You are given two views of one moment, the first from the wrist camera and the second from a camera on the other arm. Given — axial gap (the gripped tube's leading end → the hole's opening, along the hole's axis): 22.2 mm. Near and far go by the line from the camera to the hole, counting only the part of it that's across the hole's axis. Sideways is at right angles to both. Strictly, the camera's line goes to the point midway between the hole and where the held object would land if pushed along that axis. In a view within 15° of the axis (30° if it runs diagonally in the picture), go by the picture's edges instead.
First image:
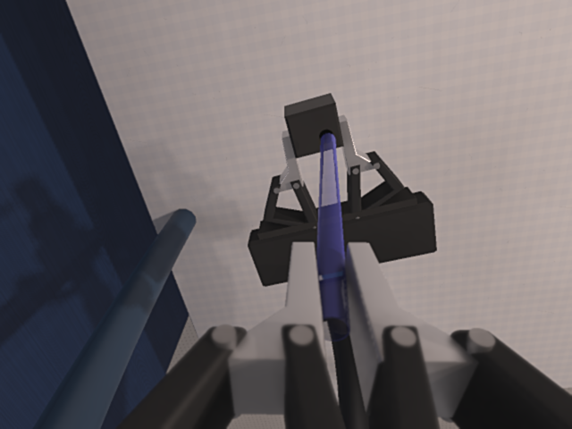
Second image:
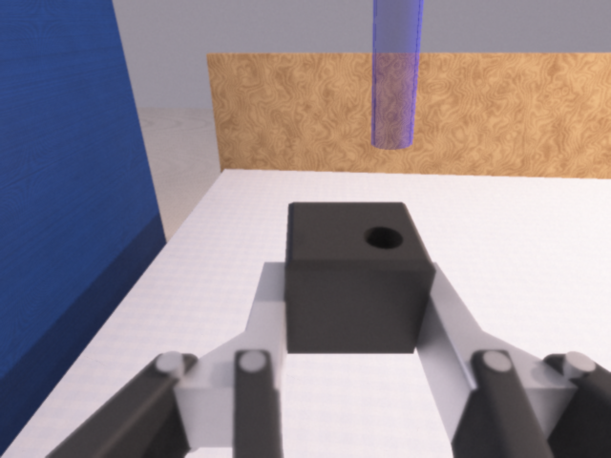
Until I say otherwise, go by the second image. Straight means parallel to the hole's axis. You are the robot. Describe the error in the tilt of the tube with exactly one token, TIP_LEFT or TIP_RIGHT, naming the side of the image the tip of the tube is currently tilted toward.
TIP_RIGHT

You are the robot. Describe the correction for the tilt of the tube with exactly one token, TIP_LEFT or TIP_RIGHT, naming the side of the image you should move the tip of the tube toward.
TIP_LEFT

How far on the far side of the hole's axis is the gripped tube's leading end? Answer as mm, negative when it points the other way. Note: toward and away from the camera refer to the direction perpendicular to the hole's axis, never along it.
+4.6

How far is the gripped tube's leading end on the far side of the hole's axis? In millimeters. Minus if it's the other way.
+4.6

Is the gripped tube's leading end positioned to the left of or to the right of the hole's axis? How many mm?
Left, 1.3 mm

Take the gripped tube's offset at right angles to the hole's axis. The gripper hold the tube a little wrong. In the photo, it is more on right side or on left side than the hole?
Left side

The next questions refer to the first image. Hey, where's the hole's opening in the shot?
(326,136)

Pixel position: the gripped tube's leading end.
(328,140)

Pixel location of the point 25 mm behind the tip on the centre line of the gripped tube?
(328,155)

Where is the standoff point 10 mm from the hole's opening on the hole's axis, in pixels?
(327,141)

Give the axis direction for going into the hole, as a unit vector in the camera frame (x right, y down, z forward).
[0.01, -0.53, 0.85]

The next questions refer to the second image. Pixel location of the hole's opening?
(383,237)

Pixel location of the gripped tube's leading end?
(391,142)

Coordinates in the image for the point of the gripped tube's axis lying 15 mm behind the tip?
(394,69)

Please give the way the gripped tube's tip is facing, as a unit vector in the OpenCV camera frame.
[0.09, 0.83, 0.55]

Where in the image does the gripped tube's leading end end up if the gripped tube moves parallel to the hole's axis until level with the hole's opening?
(379,226)

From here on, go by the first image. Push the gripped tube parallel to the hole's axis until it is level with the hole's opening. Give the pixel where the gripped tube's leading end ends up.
(324,129)
